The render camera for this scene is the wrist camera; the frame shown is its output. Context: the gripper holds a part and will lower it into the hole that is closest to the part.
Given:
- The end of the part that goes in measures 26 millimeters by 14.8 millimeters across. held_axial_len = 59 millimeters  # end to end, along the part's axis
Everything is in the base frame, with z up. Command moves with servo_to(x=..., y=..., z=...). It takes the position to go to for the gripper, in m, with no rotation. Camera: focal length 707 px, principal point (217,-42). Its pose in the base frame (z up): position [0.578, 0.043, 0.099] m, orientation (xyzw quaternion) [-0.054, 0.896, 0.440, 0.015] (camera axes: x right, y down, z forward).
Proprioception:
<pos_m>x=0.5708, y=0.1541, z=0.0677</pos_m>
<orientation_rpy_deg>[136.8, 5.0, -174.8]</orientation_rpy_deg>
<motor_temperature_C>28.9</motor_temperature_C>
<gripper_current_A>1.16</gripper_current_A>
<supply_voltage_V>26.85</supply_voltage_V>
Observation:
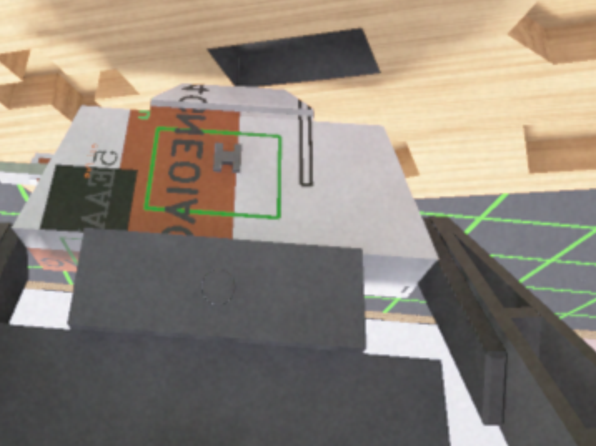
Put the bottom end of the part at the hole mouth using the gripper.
servo_to(x=0.5614, y=0.1478, z=0.0626)
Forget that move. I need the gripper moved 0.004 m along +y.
servo_to(x=0.5708, y=0.1581, z=0.0677)
